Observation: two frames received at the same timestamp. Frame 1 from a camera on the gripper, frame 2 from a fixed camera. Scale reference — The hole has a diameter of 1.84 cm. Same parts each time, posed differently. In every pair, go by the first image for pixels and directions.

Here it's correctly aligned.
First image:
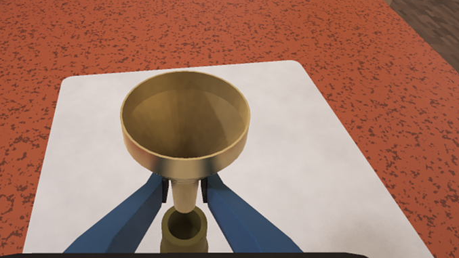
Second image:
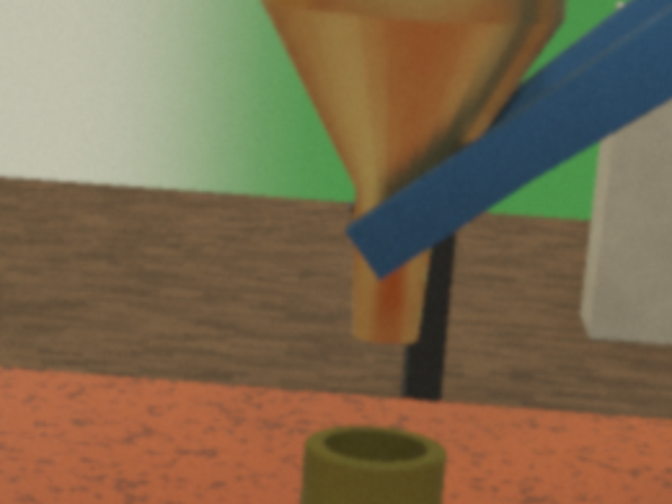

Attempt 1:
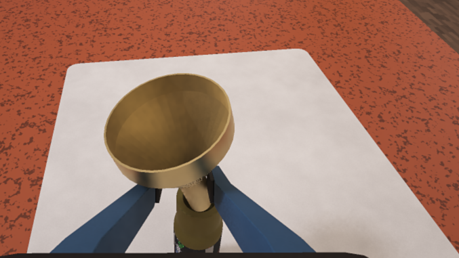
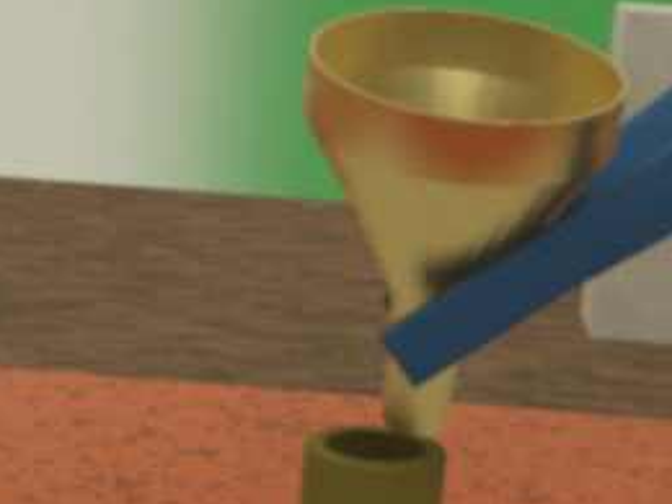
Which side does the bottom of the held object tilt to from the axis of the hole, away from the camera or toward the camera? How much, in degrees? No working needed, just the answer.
Away, 4 degrees
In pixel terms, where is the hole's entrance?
[199, 196]
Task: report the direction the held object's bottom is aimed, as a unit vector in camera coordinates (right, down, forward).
[0.21, 0.72, 0.66]

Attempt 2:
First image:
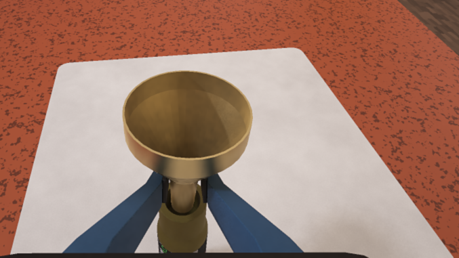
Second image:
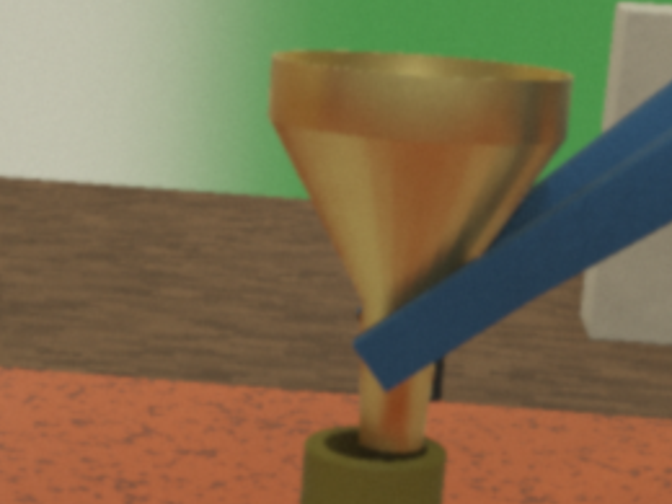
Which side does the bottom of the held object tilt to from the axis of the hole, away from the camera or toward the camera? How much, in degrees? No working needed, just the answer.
0 degrees
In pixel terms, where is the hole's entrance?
[182, 199]
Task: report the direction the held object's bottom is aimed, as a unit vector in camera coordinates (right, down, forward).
[-0.06, 0.78, 0.63]
